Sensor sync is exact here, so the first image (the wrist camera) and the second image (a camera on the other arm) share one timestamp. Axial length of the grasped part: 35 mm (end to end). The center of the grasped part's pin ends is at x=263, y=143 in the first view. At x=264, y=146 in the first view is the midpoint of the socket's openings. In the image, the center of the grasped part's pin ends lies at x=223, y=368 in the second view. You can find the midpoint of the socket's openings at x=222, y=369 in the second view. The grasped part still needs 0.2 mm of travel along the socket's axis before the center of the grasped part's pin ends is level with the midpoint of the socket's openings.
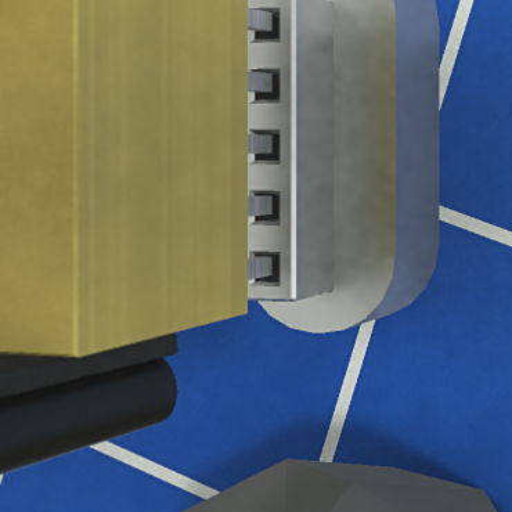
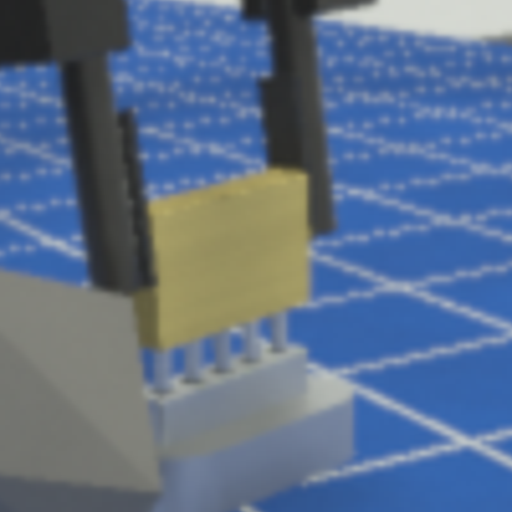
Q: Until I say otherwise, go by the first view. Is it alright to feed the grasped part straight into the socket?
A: Yes. It's lined up and straight, so slide it straight in.
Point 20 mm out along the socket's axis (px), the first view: x=150, y=147
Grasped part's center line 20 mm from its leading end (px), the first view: x=149, y=143
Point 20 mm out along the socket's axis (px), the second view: x=217, y=268
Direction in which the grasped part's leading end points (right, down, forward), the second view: [0.07, 0.94, 0.35]
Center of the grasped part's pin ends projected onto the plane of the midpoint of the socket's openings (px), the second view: x=223, y=369
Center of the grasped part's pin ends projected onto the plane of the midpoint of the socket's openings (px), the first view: x=264, y=143
